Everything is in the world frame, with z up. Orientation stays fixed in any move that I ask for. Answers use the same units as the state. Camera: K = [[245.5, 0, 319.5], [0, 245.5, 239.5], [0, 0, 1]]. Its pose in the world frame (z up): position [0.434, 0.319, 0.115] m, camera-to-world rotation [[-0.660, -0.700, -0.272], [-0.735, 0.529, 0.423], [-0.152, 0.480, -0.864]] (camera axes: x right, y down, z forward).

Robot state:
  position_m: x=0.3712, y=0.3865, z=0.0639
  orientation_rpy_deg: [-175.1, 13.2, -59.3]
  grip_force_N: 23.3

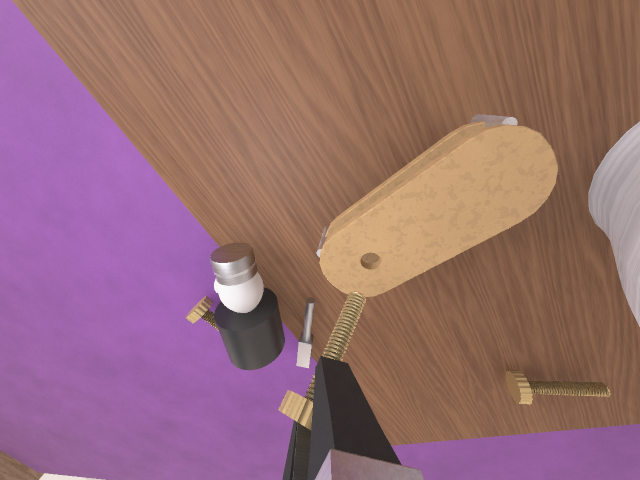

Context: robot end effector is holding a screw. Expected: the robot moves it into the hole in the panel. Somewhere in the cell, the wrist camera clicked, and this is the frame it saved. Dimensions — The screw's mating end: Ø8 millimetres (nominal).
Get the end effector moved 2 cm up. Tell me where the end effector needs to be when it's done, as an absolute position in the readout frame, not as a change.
x=0.3712, y=0.3865, z=0.0839
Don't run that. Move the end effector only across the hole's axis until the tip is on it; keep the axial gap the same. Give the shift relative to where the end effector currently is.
x=0.0058, y=-0.0113, z=0.0000
